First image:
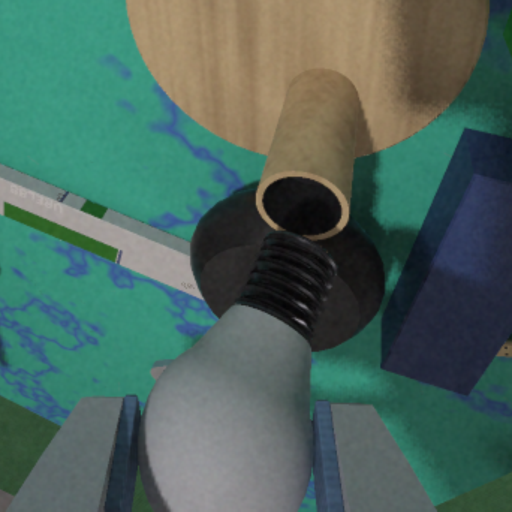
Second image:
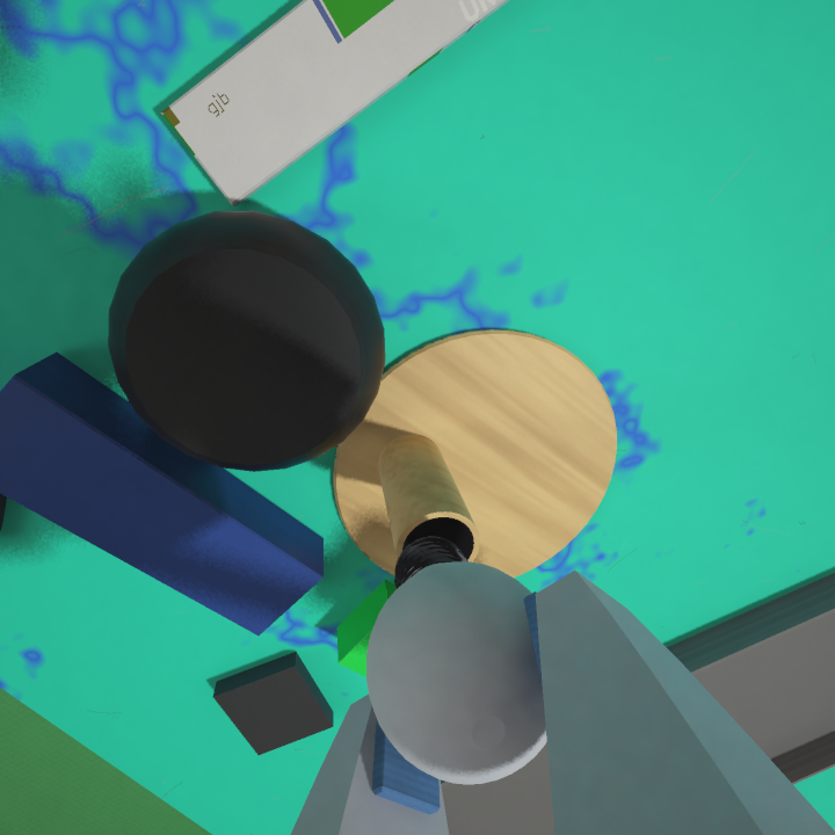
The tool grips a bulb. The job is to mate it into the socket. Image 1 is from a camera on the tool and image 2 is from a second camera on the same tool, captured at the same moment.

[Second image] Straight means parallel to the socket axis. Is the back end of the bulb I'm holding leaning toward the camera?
Yes.
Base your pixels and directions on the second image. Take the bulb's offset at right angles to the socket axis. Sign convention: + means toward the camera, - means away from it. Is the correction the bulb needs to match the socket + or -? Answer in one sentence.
The correction is -.
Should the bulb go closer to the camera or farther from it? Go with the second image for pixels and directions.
Farther
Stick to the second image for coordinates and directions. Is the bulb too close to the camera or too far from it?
Too close
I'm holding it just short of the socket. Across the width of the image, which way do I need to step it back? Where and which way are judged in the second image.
To the right.
